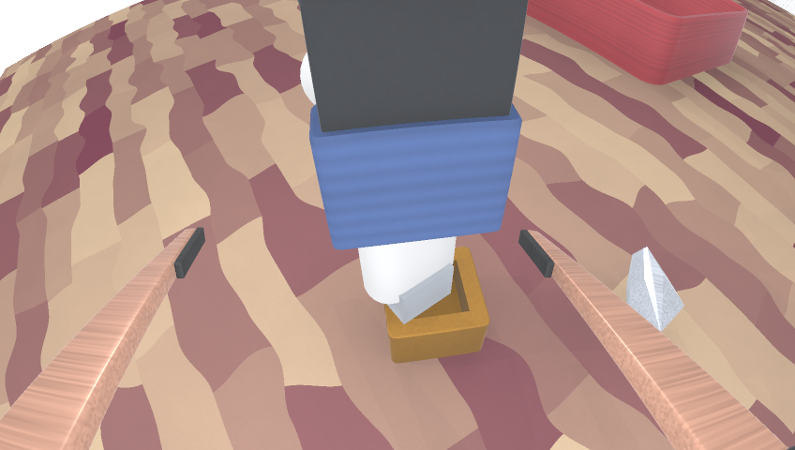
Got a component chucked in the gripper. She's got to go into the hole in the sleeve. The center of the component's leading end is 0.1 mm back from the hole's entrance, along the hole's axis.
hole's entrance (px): (432, 288)
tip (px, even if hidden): (409, 290)
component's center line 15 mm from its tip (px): (409, 256)
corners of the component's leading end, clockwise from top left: (371, 286), (414, 259), (448, 294), (404, 324)
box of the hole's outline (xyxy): [397, 260, 469, 319]
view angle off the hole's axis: 33°
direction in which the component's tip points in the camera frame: [0.03, 0.66, 0.75]
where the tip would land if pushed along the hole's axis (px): (409, 290)
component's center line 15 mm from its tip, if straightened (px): (409, 256)
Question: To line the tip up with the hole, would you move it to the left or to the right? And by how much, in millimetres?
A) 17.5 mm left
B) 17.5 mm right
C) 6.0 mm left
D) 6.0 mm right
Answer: D
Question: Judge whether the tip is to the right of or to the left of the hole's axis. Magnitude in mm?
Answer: left, 6.0 mm
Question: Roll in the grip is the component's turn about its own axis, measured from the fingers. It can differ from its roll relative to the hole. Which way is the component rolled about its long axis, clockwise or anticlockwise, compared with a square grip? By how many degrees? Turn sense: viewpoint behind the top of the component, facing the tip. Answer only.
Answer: anticlockwise, 29°
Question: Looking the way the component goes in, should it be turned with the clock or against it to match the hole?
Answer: With it
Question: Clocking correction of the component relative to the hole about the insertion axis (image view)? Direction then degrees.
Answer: CW 29 deg
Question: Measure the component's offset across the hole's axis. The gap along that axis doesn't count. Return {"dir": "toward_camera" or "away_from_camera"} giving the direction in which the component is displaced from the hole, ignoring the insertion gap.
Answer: {"dir": "toward_camera"}
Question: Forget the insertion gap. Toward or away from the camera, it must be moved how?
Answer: Away from the camera
